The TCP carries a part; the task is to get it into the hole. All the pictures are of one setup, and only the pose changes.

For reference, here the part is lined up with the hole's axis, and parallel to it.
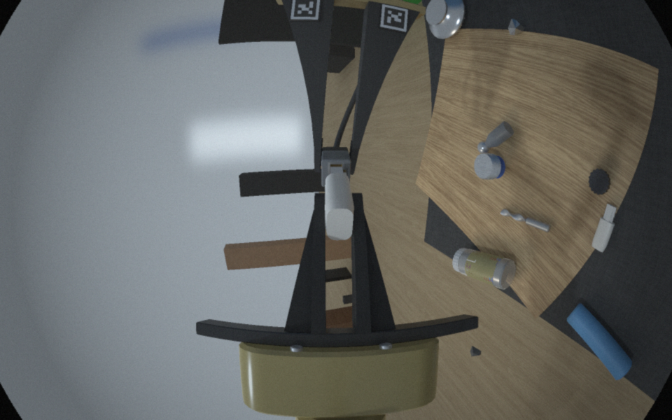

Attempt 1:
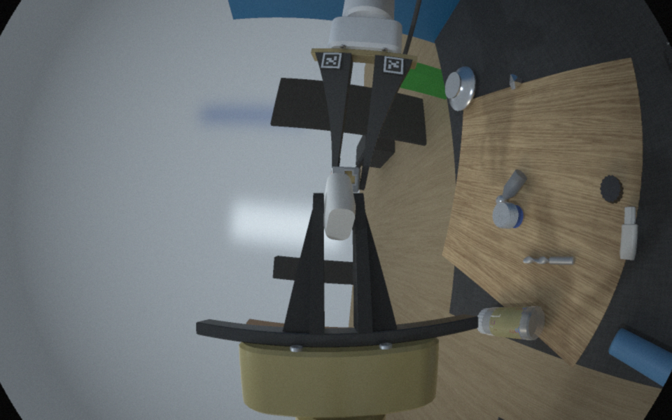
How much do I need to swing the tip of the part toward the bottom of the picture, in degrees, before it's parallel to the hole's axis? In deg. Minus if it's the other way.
+24
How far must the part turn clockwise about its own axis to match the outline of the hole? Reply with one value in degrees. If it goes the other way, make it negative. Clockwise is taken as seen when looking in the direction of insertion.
-9
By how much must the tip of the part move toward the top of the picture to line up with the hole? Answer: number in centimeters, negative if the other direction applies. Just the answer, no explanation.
-0.29
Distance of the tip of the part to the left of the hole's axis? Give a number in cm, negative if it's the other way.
+0.29
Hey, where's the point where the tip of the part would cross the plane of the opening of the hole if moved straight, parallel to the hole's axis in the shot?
(342, 175)
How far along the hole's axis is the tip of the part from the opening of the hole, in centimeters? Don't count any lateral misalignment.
Can't tell exactly from nearly end-on: probably 2.40 to 4.10 cm. A look from the side would help.

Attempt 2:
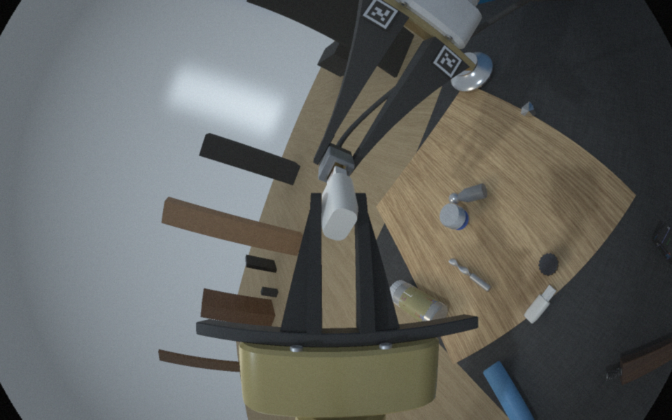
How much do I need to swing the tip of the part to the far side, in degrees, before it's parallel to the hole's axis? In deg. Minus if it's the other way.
0
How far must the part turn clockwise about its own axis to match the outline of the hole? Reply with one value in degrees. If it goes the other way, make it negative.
0
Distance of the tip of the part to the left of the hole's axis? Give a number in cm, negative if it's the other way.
+0.02
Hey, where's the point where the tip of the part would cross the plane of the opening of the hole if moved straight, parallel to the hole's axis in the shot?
(336, 172)
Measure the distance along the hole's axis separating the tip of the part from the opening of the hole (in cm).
0.50 cm
